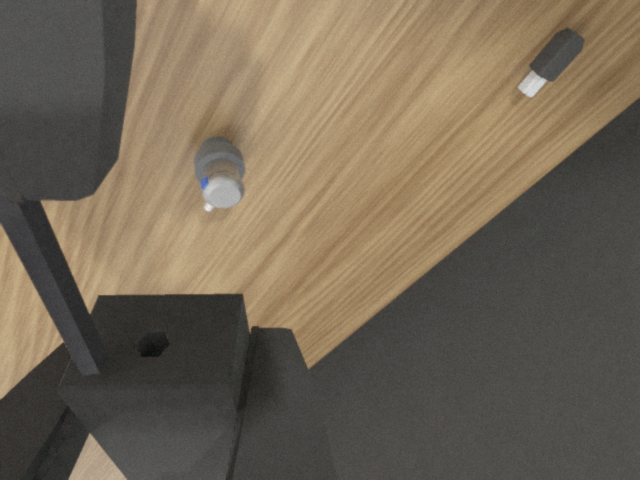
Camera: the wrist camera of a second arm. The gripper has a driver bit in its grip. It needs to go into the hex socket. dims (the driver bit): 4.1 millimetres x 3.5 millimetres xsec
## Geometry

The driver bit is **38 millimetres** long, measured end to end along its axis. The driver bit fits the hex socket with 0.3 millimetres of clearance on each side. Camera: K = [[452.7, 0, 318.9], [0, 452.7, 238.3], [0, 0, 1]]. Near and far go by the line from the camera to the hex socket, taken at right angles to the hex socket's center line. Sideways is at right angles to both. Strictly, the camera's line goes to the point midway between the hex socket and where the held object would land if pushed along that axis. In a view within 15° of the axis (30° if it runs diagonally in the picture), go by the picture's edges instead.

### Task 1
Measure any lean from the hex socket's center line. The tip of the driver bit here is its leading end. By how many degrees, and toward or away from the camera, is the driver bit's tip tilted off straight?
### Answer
3 degrees, away from the camera.
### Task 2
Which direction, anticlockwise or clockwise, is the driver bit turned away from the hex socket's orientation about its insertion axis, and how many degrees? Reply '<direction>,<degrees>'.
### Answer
anticlockwise,11
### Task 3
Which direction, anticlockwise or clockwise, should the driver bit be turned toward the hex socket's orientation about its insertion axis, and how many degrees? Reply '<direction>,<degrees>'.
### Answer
clockwise,11
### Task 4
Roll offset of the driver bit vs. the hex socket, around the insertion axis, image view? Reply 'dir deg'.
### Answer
ccw 11
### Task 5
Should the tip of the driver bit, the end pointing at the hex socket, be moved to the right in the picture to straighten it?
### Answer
Yes
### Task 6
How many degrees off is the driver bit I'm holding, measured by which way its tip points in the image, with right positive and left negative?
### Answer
-4°
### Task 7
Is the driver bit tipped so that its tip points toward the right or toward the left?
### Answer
Its tip points toward the left.
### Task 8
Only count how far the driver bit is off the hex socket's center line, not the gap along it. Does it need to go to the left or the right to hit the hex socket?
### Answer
right
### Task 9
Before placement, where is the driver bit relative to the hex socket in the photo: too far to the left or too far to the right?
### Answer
It's too far to the left.
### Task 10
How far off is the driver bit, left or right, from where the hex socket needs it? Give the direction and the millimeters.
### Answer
8 mm left
